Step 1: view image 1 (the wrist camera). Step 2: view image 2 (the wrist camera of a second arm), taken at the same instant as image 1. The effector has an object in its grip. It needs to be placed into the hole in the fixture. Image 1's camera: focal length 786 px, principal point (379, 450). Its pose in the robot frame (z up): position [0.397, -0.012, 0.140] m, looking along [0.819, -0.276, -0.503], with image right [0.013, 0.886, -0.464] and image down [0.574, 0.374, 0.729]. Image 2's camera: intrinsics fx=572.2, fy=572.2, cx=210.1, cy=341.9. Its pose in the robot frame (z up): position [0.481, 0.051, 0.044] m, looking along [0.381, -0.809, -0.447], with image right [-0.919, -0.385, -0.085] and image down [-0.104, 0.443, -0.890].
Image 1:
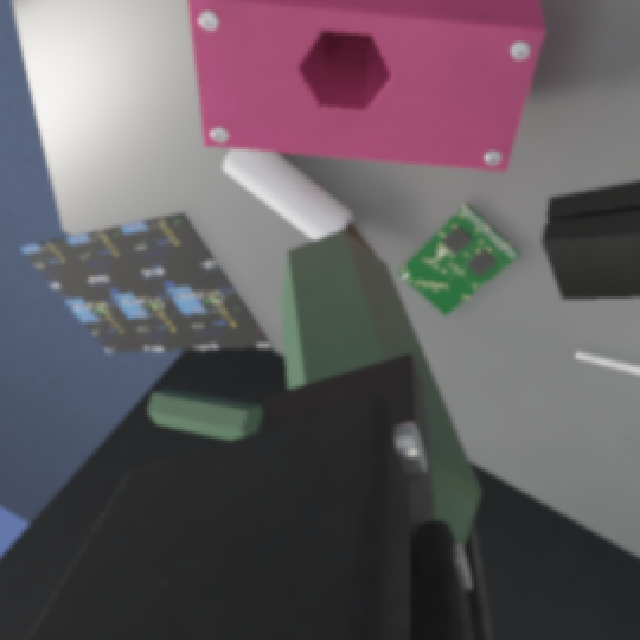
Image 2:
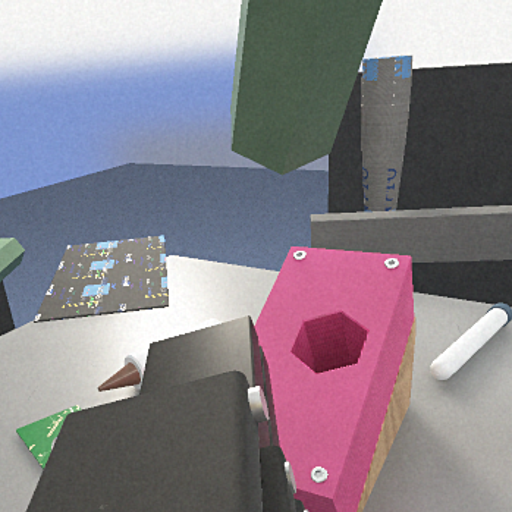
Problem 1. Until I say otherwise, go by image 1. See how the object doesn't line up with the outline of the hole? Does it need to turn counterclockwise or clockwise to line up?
clockwise
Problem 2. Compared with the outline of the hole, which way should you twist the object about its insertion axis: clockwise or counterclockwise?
Twist it clockwise.
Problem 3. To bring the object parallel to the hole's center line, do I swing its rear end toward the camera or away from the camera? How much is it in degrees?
Away, 24.7°
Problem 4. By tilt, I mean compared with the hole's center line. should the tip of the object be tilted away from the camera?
no
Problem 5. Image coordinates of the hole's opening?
(345, 73)
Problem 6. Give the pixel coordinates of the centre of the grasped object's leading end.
(332, 282)
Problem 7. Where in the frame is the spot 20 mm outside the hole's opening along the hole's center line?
(342, 117)
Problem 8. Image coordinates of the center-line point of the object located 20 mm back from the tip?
(341, 318)
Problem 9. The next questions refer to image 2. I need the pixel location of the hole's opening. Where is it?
(328, 341)
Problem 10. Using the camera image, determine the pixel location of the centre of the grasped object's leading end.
(278, 133)
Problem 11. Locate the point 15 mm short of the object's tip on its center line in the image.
(289, 82)
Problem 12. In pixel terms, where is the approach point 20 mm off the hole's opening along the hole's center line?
(319, 302)
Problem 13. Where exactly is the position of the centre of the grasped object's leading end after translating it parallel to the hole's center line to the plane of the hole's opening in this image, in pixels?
(328, 341)
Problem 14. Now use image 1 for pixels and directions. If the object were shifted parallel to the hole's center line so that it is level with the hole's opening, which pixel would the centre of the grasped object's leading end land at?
(345, 73)
